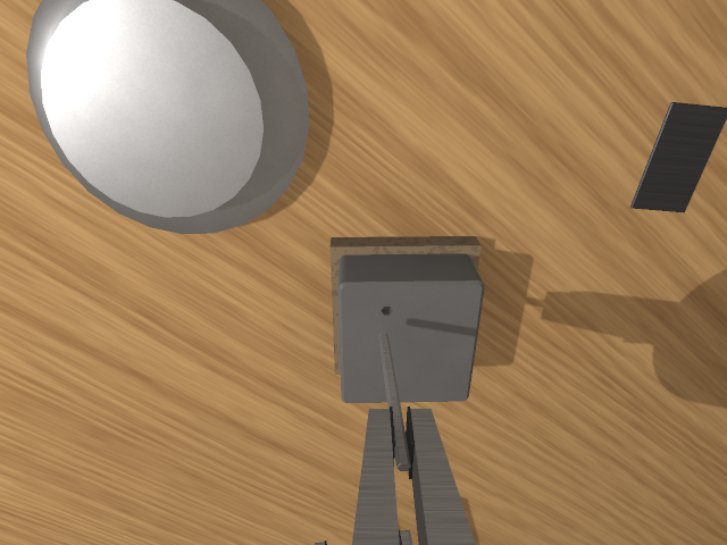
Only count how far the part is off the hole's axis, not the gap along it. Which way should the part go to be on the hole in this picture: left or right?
right

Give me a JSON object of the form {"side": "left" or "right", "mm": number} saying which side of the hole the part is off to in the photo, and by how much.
{"side": "left", "mm": 2.8}

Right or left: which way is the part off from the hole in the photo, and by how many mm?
Left, 2.8 mm

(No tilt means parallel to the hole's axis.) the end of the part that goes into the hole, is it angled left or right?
left

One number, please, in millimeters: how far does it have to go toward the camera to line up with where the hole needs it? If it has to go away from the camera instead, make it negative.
+3.0 mm

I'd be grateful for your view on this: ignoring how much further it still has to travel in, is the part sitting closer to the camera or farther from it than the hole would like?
farther

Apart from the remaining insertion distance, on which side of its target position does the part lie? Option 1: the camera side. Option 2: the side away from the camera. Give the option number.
2
